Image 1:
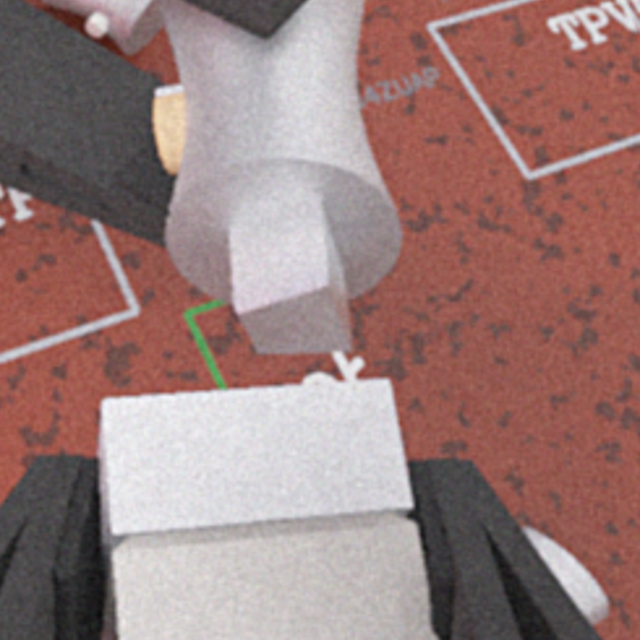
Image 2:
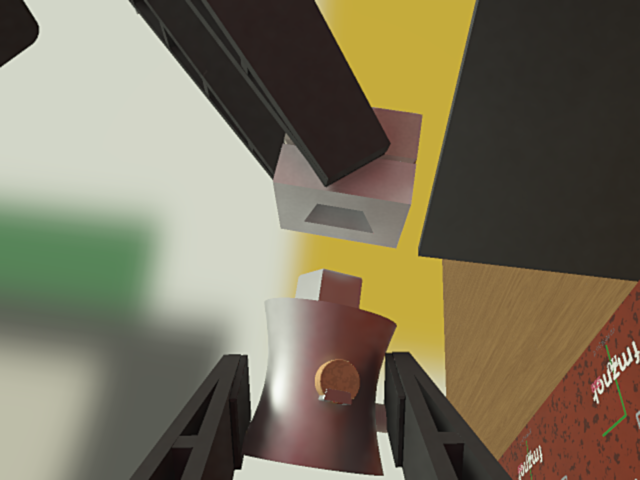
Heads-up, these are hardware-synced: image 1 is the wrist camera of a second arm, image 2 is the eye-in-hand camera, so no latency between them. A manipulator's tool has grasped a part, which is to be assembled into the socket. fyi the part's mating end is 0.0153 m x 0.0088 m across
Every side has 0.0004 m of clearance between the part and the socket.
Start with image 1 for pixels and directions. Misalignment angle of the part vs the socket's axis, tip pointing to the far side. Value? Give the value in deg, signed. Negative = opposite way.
-3
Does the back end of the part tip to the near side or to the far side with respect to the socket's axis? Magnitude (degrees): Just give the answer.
3° to the far side
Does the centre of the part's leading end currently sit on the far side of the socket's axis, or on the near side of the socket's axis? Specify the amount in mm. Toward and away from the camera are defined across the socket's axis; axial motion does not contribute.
3 mm to the far side
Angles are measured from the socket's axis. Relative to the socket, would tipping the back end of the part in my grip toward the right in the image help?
No
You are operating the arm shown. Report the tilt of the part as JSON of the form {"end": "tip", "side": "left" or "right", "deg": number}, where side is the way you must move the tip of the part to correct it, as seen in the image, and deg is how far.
{"end": "tip", "side": "right", "deg": 3}
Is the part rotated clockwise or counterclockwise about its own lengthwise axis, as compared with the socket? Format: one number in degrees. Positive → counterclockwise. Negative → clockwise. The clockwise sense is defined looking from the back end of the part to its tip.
-19
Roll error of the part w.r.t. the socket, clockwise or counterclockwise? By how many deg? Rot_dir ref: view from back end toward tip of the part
19° clockwise
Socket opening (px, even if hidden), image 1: (227, 449)
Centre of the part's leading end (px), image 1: (293, 327)
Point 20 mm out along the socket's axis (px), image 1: (202, 237)
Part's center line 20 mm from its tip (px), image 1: (275, 143)
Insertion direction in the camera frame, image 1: [0.12, 0.86, -0.49]
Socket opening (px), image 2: (339, 217)
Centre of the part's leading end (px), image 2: (336, 277)
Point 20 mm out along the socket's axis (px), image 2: (322, 302)
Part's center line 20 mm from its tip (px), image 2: (323, 367)
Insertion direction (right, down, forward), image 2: [0.19, -0.89, 0.41]
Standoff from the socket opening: 11 mm
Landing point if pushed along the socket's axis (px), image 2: (344, 233)
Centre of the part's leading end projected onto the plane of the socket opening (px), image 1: (312, 448)
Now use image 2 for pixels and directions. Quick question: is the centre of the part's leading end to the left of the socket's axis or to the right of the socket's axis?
Right
